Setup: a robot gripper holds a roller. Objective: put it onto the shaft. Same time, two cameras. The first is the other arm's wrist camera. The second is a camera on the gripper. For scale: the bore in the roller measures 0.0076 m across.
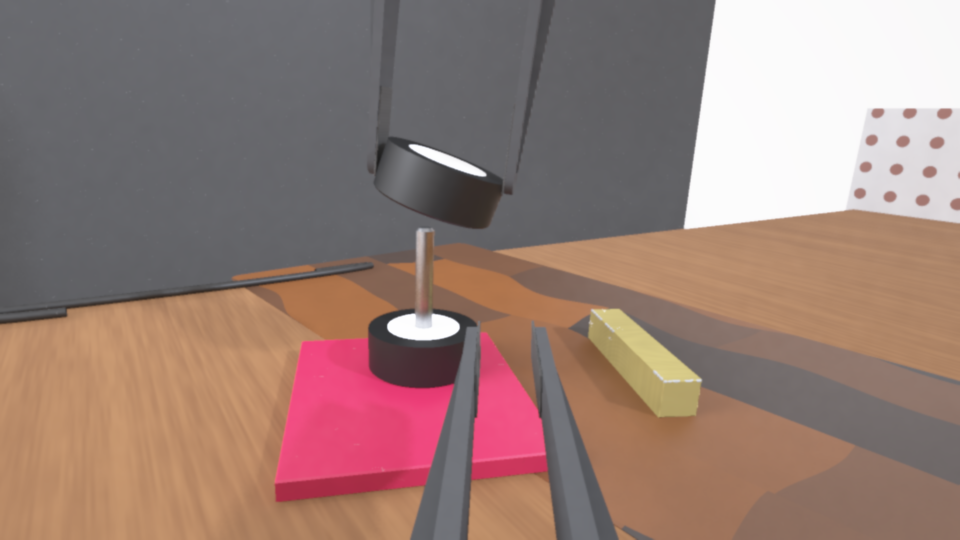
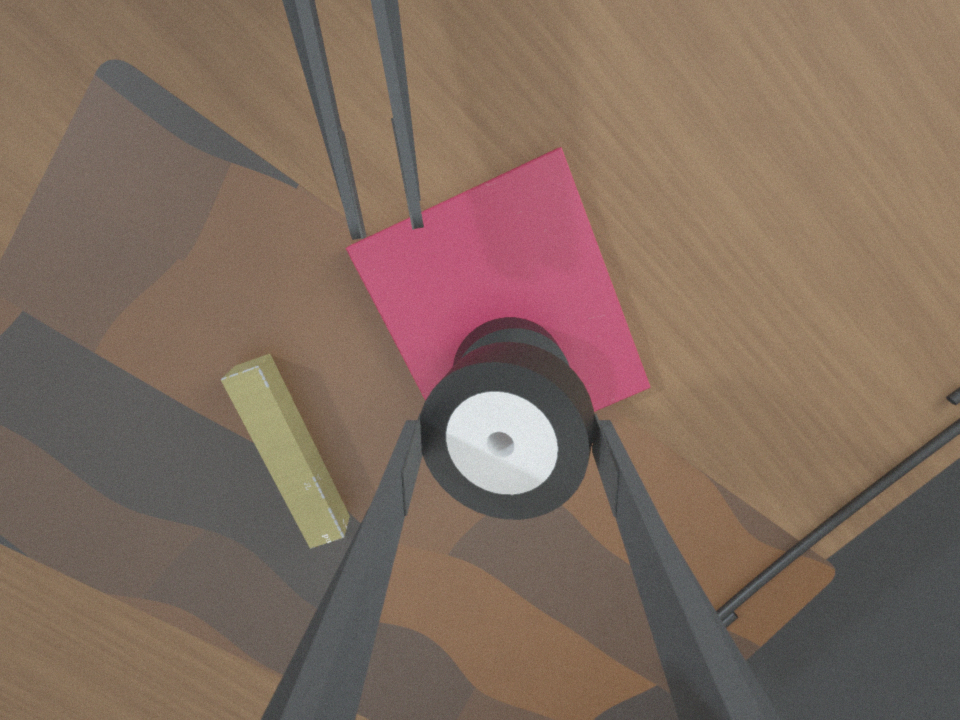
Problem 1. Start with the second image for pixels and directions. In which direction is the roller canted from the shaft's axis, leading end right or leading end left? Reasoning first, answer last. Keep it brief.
Leading end at (514,416)
10 mm back along its center line: (506,432)
If it were straight, that would be at (518,431)
The difference has a component of 11.6 px left
At about 3.67 px/mm, that's 11.6 / 3.67 = 3.2 mm
Its back end leans asin(3.2 / 10) = 19° that way, so its leading end points right
Answer: Right
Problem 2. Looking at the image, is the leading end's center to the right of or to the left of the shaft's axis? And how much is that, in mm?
Left, 2.3 mm
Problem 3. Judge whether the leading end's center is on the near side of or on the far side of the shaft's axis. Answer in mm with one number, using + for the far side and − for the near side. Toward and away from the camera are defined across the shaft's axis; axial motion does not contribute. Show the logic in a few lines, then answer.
The second image: leading end at (514,416), shaft at (528,434)
The first image: leading end at (432,204), shaft at (425,227)
Let g be the gap along the axis, d the offset away from the second image's camera, and s the offset to the right in the second image
s ≈ -2.3 mm
In the second image it looks -6.0 mm out along the axis: 0.46 g + 0.89 d + 0.01 s = -6.0
In the first image it looks 8.6 mm out along the axis: 0.98 g + 0.18 d = 8.6
Solving: g = 11.1 mm, d = -12.4 mm
Answer: -12.4
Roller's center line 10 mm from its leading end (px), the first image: (441,179)
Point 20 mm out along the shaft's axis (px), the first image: (426,177)
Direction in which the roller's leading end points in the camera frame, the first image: [-0.36, 0.89, 0.28]
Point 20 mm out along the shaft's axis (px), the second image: (537,466)
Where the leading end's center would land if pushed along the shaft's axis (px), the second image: (510,401)
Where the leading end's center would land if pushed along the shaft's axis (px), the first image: (431,233)
